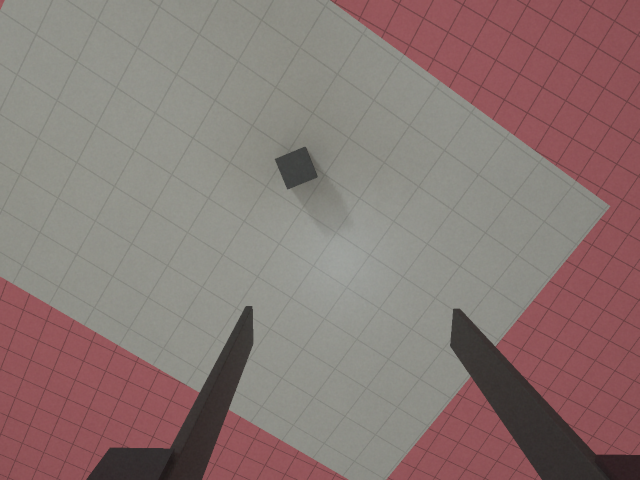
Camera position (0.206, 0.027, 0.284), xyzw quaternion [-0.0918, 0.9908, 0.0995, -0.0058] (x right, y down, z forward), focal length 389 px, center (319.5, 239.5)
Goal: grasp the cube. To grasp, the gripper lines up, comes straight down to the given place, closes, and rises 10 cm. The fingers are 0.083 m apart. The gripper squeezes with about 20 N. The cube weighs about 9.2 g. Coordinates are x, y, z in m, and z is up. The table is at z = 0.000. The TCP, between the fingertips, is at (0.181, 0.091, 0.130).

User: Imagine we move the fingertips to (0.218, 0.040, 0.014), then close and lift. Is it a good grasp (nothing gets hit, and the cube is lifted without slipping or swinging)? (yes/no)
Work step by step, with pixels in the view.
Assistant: Open fingertips: (241, 176) and (362, 177)
Their height above the table: 0.014 m
Way in: clear.
The fingers overlap it by 0.008 m from their tips.
Width at the pads: 0.025 m
Once gripped, the pads press on it about 5° from head-on.
Weight: about 9.2 g
Center of mass: (297, 168), 0.005 m horizontally from the middle of where it's gripped
The pads can hold that.
Answer: yes
